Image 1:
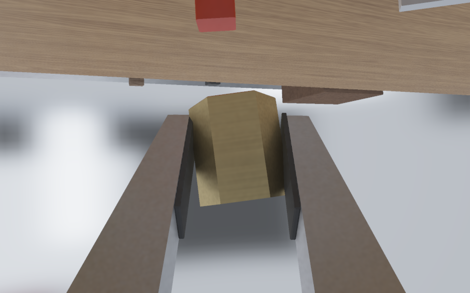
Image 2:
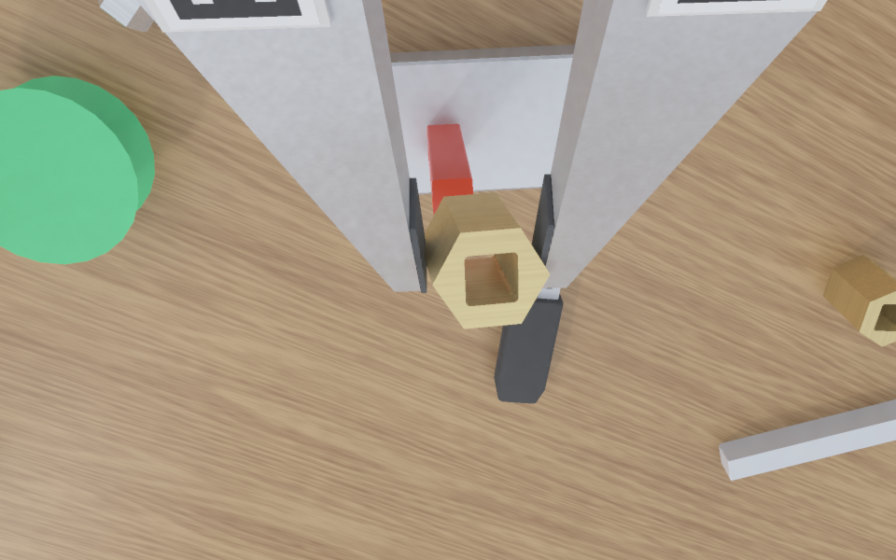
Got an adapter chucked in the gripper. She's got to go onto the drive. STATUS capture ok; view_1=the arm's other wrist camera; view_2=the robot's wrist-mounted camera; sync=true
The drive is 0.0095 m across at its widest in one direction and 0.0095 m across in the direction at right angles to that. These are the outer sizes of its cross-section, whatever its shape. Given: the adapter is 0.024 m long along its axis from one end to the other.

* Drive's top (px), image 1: (216, 25)
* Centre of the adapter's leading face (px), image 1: (231, 102)
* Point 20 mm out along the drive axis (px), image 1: (220, 105)
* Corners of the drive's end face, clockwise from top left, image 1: (195, 19), (235, 17), (235, 30), (199, 32)
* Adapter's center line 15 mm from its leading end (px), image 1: (239, 162)
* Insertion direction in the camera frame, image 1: [-0.05, -1.00, 0.04]
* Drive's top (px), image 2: (452, 198)
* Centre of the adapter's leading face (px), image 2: (471, 237)
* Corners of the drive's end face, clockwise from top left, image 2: (431, 179), (472, 177), (473, 215), (433, 217)
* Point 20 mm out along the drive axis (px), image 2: (458, 232)
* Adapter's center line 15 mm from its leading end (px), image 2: (483, 261)
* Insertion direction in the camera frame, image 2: [-0.05, -0.46, 0.89]
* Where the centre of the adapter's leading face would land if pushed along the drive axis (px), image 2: (464, 203)
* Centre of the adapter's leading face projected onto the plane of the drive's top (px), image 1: (227, 26)

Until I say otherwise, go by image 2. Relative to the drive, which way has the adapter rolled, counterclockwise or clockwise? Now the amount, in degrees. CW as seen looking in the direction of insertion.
0°

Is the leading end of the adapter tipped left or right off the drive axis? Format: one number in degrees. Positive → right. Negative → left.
-5

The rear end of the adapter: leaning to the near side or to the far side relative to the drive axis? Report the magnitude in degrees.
5° to the near side

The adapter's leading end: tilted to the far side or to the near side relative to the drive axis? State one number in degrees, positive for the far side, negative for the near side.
+5

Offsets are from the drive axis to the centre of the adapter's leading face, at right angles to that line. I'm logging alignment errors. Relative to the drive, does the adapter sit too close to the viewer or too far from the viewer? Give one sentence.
It sits too far from the viewer.

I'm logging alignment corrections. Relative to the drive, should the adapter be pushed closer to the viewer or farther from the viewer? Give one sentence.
It should be pushed closer to the viewer.
